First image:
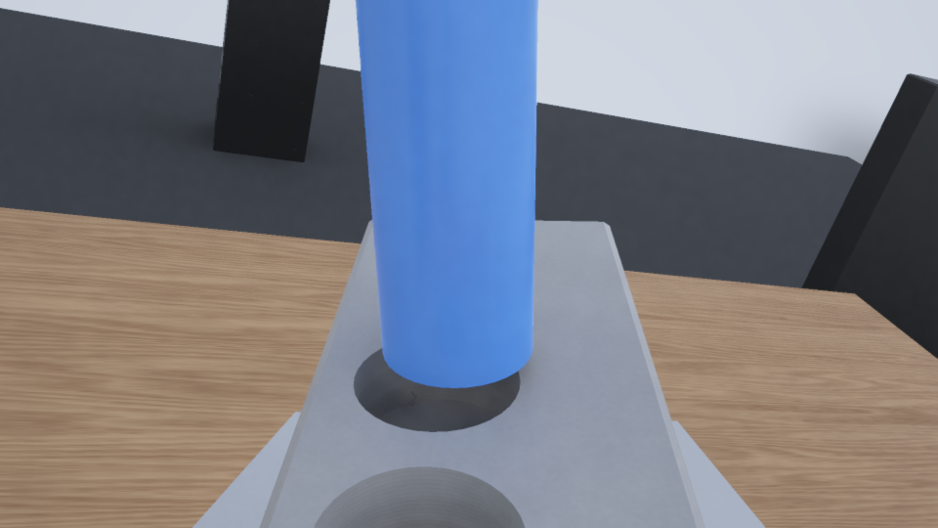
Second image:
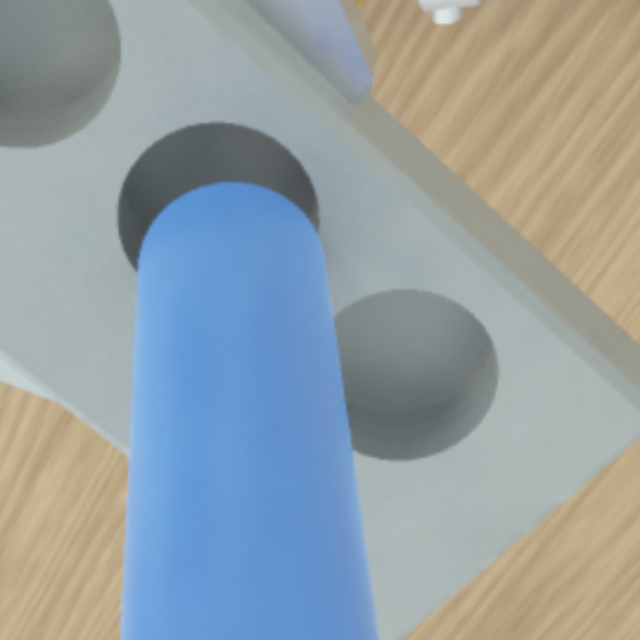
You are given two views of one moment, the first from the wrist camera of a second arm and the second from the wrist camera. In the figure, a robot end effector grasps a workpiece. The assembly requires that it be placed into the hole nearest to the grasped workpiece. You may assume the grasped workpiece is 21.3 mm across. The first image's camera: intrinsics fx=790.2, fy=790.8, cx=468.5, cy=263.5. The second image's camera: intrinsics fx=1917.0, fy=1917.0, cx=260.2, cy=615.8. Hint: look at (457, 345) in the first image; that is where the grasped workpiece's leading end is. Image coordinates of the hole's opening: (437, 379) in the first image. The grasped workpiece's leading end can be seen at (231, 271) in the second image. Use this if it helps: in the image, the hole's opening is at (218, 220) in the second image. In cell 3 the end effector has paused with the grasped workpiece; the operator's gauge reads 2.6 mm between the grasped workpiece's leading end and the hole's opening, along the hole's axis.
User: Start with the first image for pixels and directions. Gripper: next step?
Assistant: Shift the workpiece 0.003 m left and 0.004 m closer to the camera. Then slide it straight in.
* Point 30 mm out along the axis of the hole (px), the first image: (434, 174)
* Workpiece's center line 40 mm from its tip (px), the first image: (448, 59)
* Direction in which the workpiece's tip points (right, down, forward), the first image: [0.02, 0.91, 0.42]
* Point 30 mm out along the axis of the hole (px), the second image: (211, 340)
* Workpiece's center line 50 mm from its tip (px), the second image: (242, 498)
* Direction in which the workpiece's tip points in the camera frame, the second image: [-0.03, -0.57, 0.82]
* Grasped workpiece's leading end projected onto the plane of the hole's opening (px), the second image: (232, 261)
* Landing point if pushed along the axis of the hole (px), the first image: (457, 361)

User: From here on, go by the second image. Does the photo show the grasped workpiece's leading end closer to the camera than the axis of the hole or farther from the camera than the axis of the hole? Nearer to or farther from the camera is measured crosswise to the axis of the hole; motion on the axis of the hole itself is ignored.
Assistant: Farther

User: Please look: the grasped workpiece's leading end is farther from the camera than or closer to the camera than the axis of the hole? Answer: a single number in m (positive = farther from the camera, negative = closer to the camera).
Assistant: 0.005
